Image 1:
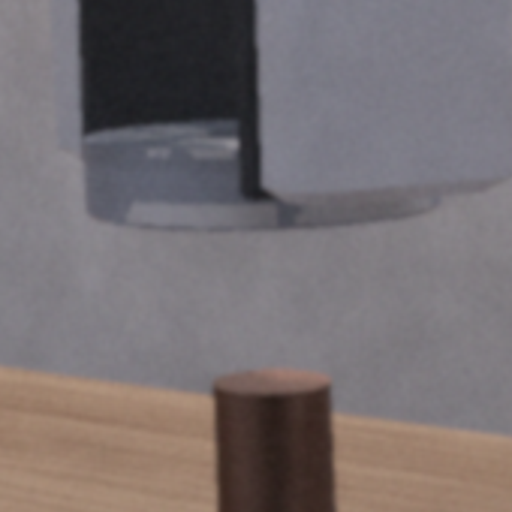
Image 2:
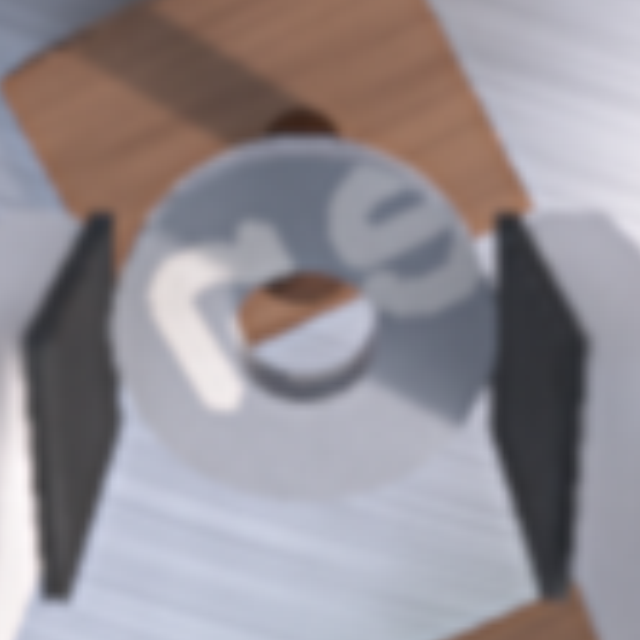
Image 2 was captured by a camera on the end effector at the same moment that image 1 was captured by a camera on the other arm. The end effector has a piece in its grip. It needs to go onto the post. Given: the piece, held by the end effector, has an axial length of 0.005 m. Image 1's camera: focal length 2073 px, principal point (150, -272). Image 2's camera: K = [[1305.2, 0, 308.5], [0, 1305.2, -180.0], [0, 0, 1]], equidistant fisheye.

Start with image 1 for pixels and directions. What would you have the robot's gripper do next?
It's lined up and straight, so slide it straight on.
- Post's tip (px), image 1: (271, 381)
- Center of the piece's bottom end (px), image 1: (263, 208)
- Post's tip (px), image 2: (302, 257)
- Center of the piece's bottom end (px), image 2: (304, 310)
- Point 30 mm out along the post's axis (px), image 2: (302, 435)
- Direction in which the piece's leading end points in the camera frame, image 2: [-0.01, 0.01, 1.00]
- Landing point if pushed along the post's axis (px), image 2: (304, 255)
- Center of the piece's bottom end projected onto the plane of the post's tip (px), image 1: (269, 381)

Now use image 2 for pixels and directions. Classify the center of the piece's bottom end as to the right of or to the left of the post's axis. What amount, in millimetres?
Right, 0.1 mm

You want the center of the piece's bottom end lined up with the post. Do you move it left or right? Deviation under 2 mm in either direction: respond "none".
none
